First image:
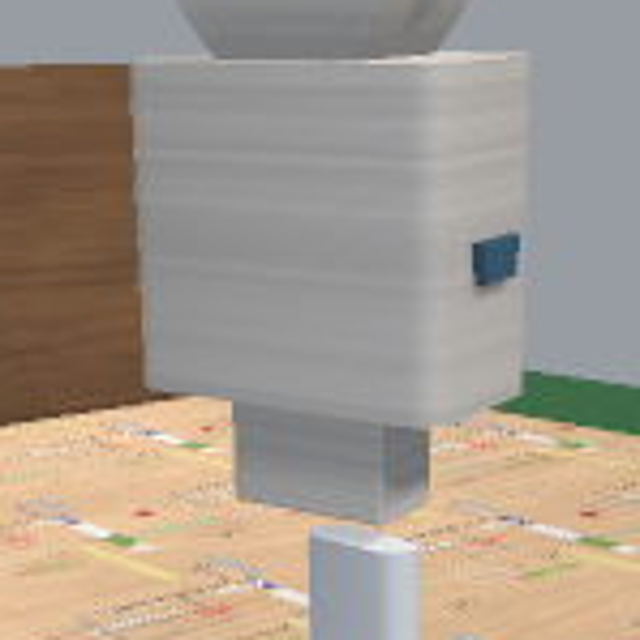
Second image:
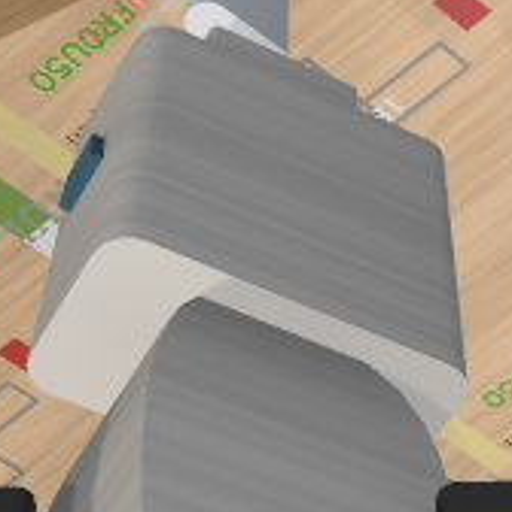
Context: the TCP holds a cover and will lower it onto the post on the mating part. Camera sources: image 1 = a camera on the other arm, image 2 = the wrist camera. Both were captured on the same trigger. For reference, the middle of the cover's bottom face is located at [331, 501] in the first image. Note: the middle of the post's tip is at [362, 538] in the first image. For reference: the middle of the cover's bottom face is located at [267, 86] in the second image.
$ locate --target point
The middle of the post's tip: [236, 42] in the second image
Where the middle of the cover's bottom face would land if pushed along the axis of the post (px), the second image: [267, 70]
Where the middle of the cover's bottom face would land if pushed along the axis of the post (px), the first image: [331, 528]
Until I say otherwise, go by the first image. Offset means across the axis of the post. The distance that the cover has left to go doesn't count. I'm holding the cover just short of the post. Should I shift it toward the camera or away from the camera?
I should shift it toward the camera.
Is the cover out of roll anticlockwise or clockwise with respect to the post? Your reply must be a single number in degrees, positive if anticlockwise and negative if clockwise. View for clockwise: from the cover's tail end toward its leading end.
14
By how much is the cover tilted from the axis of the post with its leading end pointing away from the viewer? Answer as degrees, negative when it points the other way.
4
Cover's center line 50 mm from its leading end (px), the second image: [244, 460]
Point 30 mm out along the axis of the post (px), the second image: [222, 245]
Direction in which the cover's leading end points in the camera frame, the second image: [-0.03, -0.45, 0.89]
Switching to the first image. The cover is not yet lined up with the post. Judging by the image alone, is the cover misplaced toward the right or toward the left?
Toward the left
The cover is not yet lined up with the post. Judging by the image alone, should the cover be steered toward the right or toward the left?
Toward the right
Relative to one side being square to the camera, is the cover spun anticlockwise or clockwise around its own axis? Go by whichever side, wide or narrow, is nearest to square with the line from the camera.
Clockwise
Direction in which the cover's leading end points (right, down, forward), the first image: [0.02, 0.95, 0.31]
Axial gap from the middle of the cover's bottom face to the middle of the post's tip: 0.27 cm
